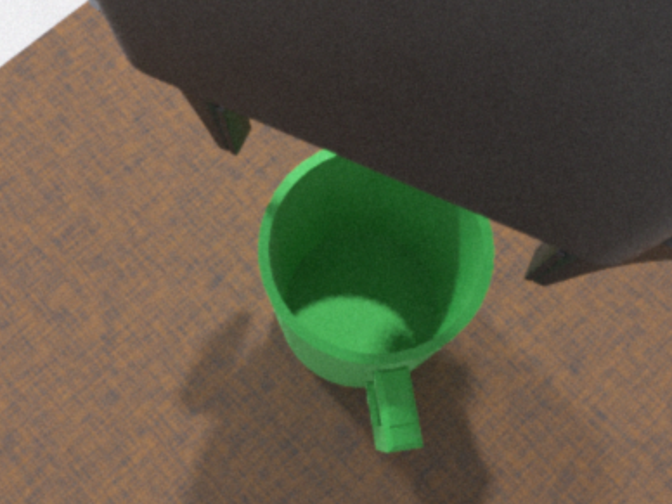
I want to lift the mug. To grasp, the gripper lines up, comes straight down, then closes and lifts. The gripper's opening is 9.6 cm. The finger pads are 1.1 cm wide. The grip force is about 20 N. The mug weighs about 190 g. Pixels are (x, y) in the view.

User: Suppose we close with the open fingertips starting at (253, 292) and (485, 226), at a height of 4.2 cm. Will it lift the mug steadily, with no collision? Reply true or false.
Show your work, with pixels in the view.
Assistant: Way in: clear.
The fingers overlap it by 3.4 cm from their tips.
Width at the pads: 7.6 cm
Once gripped, the pads press on it about 10° from head-on.
Weight: about 190 g
Center of mass: (368, 300), 1.4 cm horizontally from the middle of where it's gripped
The pads can hold that.
Answer: true
